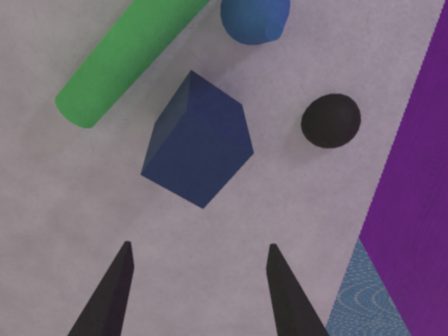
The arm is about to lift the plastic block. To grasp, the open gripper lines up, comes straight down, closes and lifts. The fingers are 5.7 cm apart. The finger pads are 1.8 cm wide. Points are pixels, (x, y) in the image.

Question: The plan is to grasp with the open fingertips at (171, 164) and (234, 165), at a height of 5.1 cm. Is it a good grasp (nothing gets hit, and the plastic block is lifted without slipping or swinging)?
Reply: No
